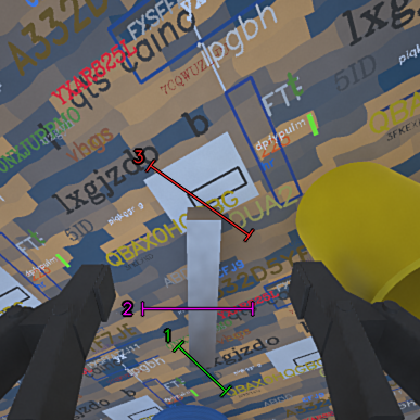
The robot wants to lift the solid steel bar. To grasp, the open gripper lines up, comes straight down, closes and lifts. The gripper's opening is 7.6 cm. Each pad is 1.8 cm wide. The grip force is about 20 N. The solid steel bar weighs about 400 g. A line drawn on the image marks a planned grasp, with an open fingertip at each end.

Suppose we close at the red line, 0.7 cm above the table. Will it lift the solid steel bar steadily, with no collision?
No.
